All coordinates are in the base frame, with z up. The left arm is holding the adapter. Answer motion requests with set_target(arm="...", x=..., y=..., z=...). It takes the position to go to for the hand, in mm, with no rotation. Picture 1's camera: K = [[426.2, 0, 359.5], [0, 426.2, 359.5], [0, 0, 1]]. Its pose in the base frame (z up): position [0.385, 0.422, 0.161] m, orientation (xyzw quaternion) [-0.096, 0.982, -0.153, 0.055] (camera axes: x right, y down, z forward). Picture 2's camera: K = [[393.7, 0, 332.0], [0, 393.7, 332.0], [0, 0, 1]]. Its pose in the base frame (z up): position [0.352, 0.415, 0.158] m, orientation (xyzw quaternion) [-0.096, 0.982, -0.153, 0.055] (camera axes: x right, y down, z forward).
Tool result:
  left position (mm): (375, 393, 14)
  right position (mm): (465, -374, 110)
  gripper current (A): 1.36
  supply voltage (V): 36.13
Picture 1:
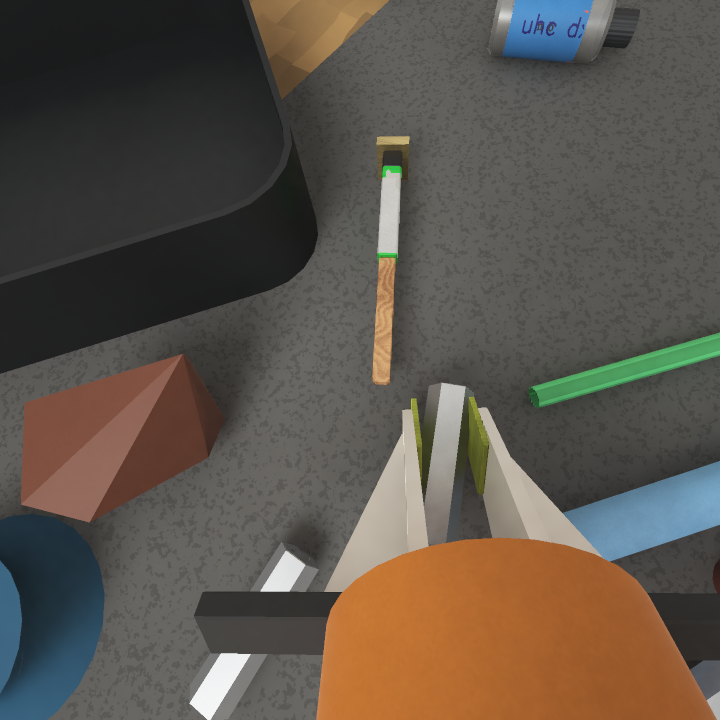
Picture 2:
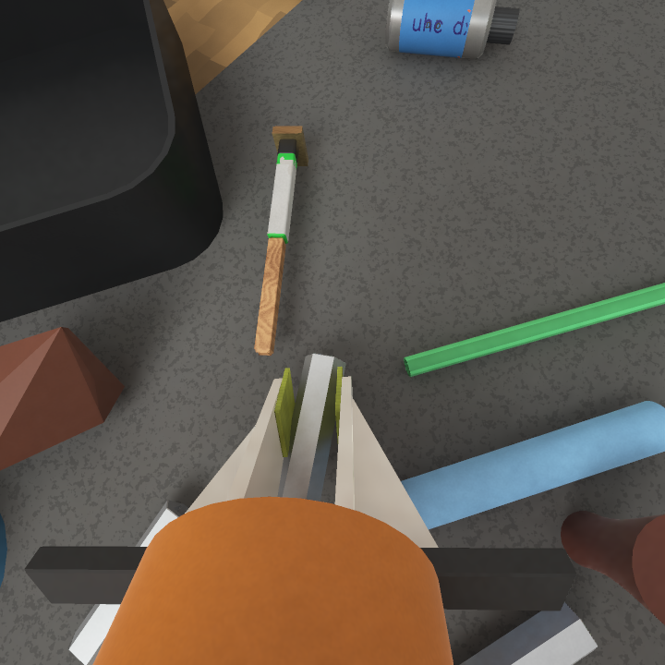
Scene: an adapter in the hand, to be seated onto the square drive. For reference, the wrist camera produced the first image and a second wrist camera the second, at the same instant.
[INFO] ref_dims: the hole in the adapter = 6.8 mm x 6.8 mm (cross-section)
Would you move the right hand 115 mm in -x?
set_target(arm="right", x=350, y=-374, z=110)
